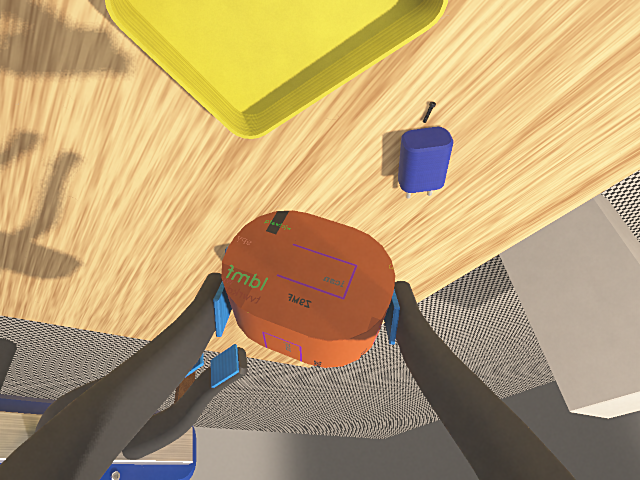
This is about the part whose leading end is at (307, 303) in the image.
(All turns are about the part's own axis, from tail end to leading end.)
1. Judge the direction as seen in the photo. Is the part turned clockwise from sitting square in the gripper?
Yes

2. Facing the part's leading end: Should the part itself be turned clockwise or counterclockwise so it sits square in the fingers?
Clockwise
